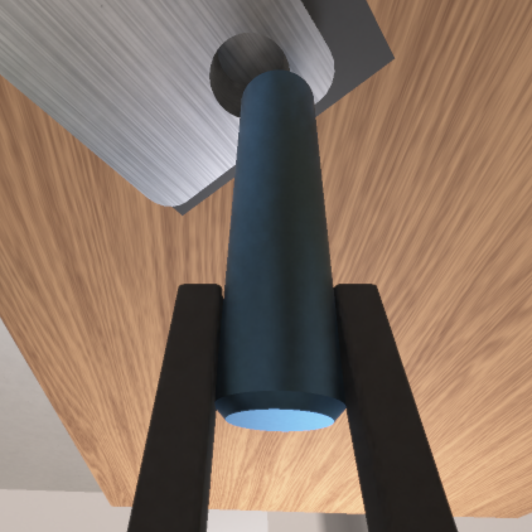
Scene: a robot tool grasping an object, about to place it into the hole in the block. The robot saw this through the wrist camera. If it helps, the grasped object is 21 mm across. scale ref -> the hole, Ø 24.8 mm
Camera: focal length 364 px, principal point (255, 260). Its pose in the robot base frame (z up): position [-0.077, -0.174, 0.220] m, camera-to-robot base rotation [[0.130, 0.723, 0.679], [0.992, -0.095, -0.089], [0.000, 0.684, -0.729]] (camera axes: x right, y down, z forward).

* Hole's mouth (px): (250, 79)
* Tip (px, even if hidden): (277, 102)
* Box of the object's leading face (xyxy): [248, 73, 306, 127]
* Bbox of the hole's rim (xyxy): [209, 32, 290, 119]
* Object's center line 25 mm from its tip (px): (277, 159)
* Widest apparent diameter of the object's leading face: 58 px
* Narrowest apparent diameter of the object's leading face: 53 px
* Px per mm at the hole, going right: 3.3
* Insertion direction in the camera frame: [0.00, -0.68, 0.73]
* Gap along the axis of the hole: 10.0 mm
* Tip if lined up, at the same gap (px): (249, 90)
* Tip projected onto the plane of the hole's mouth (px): (276, 90)
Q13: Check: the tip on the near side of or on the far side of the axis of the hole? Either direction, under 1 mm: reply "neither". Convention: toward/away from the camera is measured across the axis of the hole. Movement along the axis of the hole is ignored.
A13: Far side
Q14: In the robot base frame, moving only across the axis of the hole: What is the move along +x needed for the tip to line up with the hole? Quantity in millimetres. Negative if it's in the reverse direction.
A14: -4.2
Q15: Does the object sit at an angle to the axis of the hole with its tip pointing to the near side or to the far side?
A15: Near side
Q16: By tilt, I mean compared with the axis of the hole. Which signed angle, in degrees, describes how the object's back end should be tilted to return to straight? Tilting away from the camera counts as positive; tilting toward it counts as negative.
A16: -12°
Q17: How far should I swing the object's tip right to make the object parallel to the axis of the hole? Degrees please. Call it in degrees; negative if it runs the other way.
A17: -2
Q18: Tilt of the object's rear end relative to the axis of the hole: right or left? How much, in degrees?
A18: 2° left
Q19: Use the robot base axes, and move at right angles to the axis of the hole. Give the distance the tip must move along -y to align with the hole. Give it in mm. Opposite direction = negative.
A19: 7.6
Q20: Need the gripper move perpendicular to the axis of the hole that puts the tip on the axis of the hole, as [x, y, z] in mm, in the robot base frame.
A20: [-4.2, -7.6, 0.0]
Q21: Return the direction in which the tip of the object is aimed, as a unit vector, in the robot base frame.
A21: [-0.21, 0.06, -0.98]
